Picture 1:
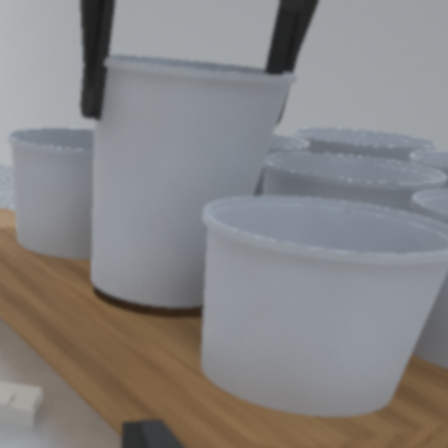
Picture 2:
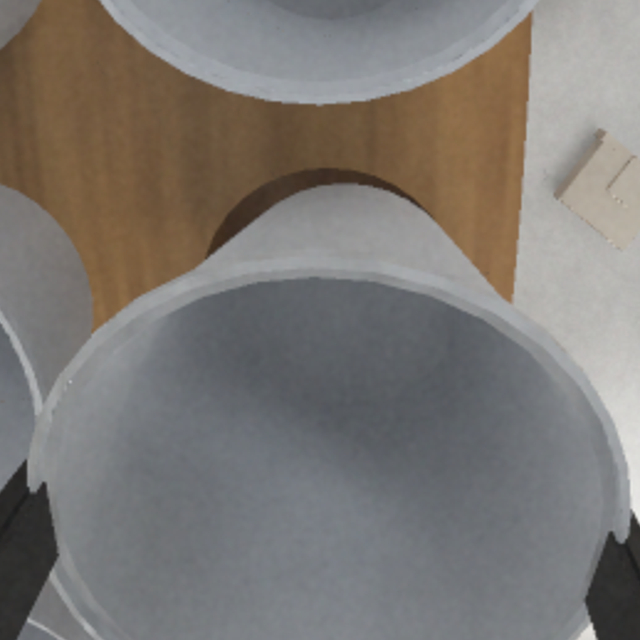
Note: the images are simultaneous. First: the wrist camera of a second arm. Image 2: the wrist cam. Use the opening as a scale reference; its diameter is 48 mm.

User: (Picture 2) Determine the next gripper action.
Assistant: Move the gripped beaker 3 mm left. Then slide it straight in.
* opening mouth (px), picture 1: (161, 294)
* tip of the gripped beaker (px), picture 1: (154, 285)
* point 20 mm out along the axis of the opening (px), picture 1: (169, 237)
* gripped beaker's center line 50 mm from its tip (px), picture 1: (181, 132)
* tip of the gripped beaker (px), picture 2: (345, 302)
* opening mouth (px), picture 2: (328, 294)
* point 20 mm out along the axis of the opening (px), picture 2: (326, 339)
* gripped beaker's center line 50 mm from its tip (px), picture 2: (332, 452)
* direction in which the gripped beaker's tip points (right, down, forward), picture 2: [0.03, -0.43, 0.90]
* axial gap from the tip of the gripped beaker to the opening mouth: 3 mm
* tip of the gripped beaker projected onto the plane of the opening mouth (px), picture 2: (345, 295)
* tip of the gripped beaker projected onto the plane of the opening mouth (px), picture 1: (153, 295)
